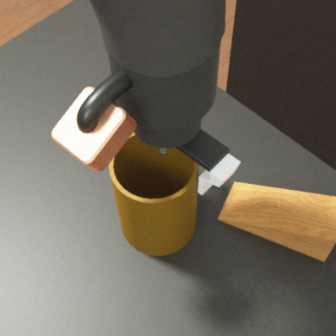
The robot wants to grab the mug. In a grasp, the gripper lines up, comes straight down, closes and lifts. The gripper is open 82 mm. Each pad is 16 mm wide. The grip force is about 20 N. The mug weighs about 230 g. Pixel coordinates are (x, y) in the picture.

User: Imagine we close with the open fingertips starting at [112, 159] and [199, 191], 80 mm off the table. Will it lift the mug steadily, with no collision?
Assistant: Yes
